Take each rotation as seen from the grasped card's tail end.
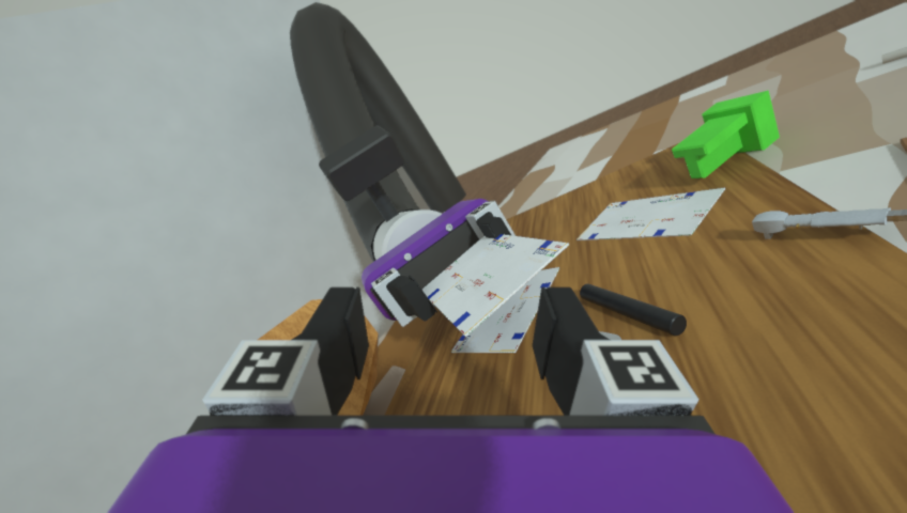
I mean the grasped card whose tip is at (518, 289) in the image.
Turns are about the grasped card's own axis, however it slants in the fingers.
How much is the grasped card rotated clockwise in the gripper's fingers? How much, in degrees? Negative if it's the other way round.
4.9

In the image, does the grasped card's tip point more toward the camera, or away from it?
Toward
